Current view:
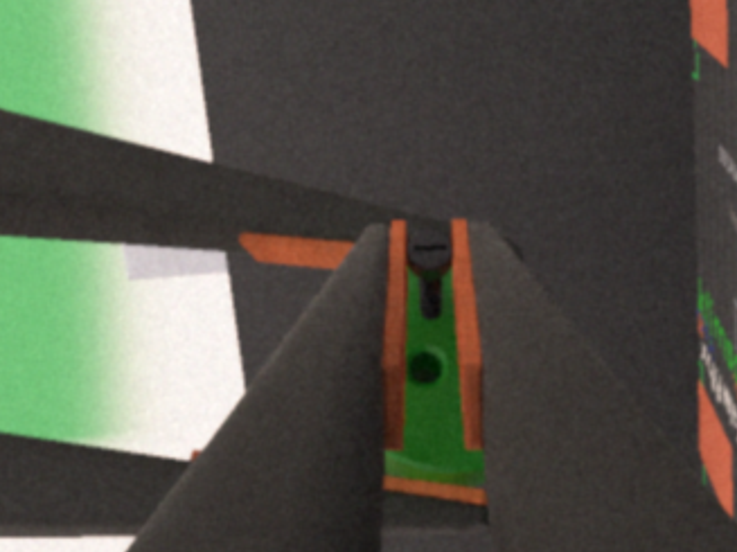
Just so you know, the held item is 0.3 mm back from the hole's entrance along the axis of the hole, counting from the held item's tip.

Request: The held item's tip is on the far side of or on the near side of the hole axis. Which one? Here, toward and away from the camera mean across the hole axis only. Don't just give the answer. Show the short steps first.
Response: Tip at (431, 310), hole at (426, 366)
Gap along the axis ≈ 0.3 mm
Pushed straight in, it lands at (431, 311)
Its miss has a component of 55.4 px to the far side
Scale that way ≈ 7.57 px/mm
Offset = 55.4 / 7.57 = 7.3 mm
Answer: far side
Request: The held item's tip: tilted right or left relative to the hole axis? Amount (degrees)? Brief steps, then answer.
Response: Tip at (431, 310)
10 mm back along its center line: (430, 276)
If it were straight, that would be at (433, 287)
The difference has a component of 3.7 px left
At about 8.15 px/mm, that's 3.7 / 8.15 = 0.5 mm
Its rear end leans asin(0.5 / 10) = 3° that way, so its tip points right
Answer: right, 3°
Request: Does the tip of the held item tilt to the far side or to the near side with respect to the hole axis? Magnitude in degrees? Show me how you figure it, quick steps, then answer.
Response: If it were straight, the held item would be seen about 17° from end-on
It's seen about 24° from end-on
Its rear end leans 24 - 17 = 7° to the far side, so its tip points to the near side
Answer: near side, 7°
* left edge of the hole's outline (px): (409, 365)
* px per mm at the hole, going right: 7.8
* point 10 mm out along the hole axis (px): (428, 346)
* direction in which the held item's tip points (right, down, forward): [0.02, 0.54, 0.84]
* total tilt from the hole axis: 8°
